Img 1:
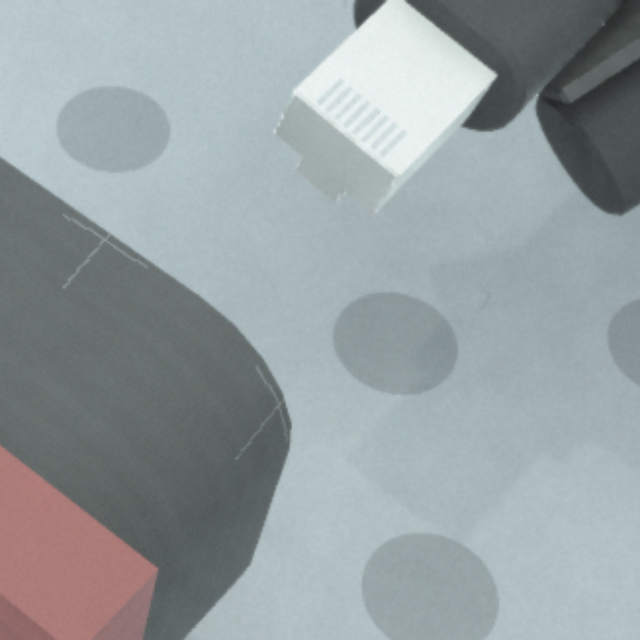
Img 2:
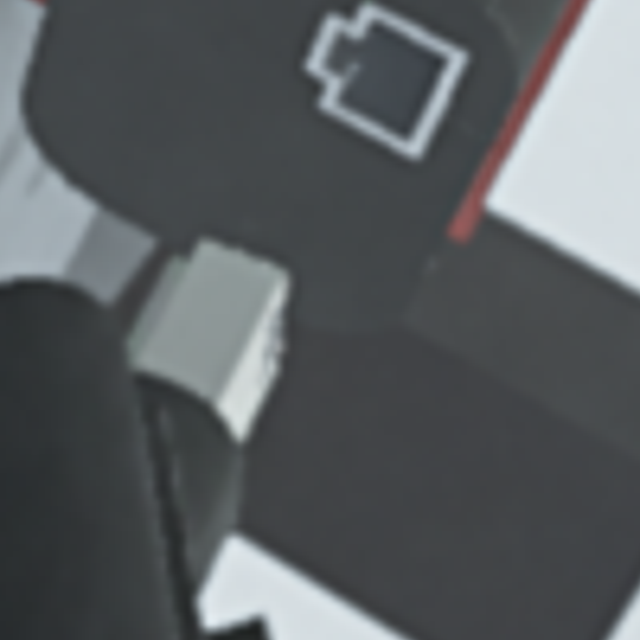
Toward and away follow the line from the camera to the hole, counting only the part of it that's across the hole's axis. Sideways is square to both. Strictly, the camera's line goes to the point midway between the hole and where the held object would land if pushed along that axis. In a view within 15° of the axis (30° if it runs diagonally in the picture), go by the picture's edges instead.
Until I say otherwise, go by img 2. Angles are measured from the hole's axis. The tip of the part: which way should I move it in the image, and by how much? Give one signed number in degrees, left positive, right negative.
-2.8°
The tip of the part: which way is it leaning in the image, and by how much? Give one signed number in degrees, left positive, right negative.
2.8°
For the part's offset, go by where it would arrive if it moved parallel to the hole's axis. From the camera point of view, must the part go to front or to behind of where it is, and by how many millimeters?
To front, 1.0 mm
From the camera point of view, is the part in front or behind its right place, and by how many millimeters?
Behind, 1.0 mm
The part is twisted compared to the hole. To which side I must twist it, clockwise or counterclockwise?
Clockwise
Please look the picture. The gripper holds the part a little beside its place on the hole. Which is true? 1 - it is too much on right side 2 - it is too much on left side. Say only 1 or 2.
2
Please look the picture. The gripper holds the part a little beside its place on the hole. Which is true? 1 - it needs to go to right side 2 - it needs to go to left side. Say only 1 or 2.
1
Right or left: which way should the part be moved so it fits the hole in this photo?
right
